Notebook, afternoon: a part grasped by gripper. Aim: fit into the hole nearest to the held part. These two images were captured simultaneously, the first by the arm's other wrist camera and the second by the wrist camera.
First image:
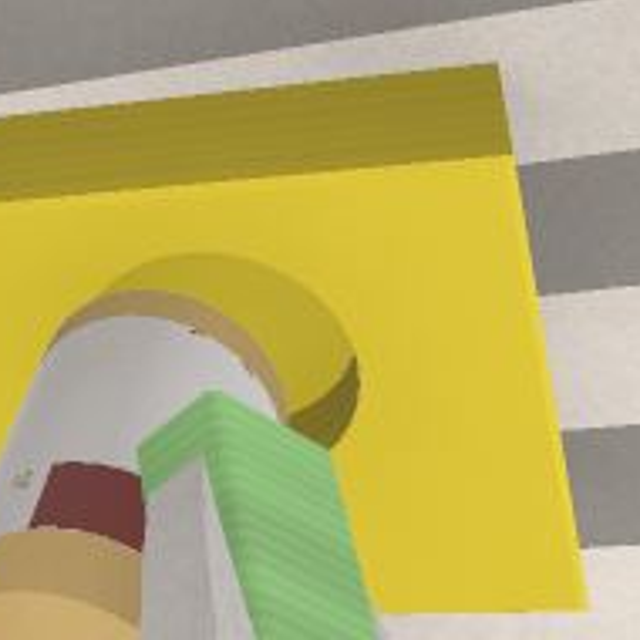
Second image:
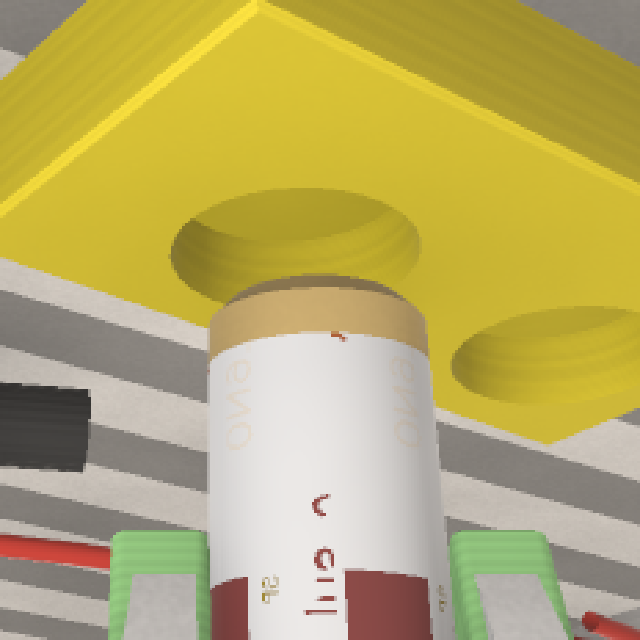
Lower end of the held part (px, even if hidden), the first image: (165, 387)
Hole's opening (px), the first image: (215, 371)
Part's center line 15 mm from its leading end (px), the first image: (131, 498)
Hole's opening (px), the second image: (294, 254)
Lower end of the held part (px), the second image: (315, 307)
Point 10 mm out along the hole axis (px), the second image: (301, 351)
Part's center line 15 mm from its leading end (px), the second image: (323, 467)
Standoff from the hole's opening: 4 mm
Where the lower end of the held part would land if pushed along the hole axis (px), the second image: (312, 271)
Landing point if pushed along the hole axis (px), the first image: (170, 359)
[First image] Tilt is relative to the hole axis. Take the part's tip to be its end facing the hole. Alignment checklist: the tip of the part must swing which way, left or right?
left
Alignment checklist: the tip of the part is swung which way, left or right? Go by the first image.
right
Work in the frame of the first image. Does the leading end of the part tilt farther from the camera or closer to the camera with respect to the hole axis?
Farther
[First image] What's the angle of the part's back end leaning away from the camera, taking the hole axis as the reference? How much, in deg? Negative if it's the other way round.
-5
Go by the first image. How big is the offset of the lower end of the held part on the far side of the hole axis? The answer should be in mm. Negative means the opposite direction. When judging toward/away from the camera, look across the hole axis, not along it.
0
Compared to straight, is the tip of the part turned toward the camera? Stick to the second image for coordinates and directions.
Yes
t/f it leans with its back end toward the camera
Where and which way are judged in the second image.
false
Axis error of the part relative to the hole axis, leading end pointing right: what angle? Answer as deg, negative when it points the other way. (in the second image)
+1
